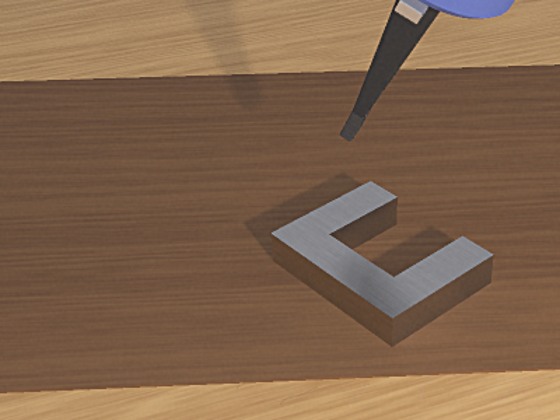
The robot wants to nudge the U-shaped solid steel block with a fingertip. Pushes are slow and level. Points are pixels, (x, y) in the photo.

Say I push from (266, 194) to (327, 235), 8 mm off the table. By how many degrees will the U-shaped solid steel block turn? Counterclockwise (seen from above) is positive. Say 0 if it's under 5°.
0
